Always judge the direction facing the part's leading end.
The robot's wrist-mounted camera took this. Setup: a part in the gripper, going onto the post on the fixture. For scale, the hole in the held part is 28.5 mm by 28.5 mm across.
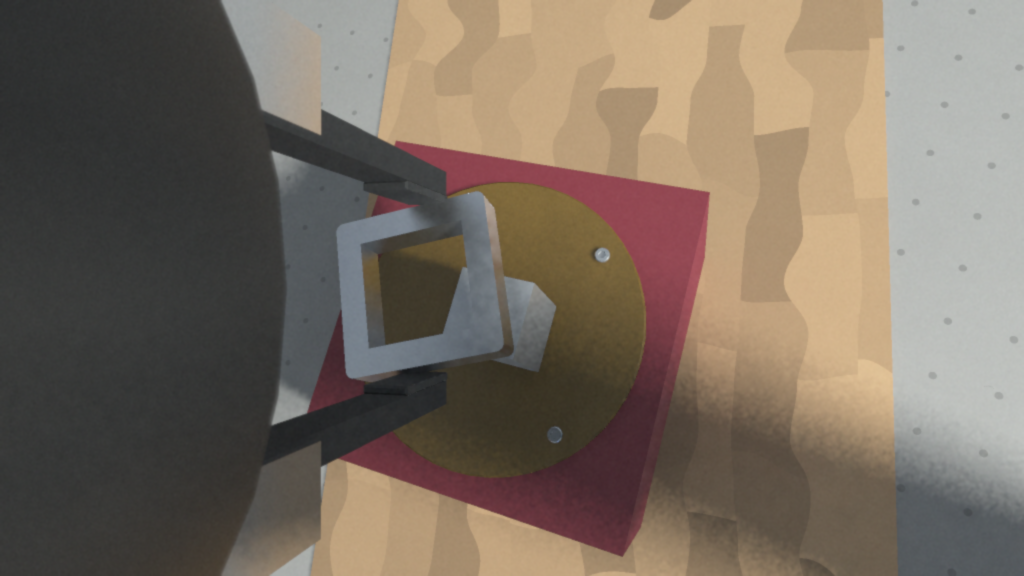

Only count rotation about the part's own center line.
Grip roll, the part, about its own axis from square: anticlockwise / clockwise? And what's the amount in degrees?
12 deg clockwise
